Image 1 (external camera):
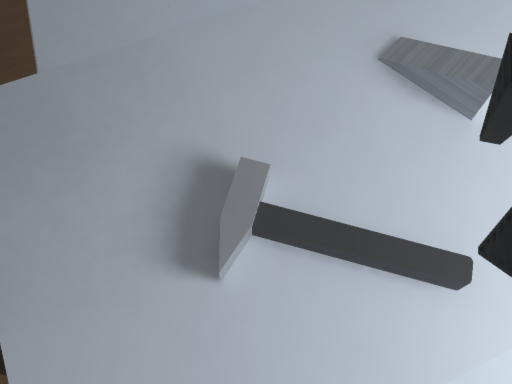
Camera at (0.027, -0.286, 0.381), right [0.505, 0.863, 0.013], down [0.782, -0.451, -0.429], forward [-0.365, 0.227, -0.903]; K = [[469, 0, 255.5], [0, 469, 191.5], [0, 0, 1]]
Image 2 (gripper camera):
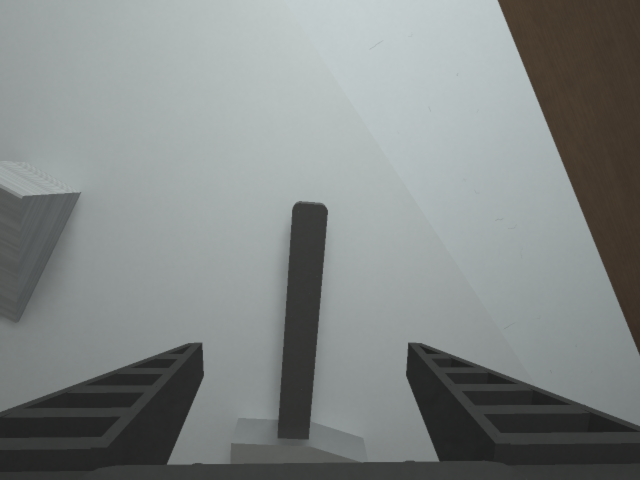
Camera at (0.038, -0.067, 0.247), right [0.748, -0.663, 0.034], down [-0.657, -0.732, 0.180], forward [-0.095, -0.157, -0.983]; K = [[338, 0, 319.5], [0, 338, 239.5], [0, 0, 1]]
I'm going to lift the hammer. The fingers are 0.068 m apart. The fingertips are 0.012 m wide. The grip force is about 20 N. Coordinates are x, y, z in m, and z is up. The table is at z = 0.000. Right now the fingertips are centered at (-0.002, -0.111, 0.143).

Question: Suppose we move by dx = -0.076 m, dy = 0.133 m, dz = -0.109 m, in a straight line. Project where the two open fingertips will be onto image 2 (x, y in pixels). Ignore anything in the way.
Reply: (11, 194) and (125, 195)

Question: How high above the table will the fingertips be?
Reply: 0.034 m

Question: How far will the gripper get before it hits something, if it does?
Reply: About 0.161 m

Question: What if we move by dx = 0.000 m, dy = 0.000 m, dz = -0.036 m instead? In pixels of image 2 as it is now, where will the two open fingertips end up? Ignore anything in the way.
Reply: (228, 316) and (383, 316)

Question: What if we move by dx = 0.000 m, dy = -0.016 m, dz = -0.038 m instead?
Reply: (254, 339) and (405, 339)

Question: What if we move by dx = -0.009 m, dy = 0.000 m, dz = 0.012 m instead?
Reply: (167, 401) and (395, 399)

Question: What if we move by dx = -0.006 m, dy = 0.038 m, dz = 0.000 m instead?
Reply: (102, 289) and (318, 291)
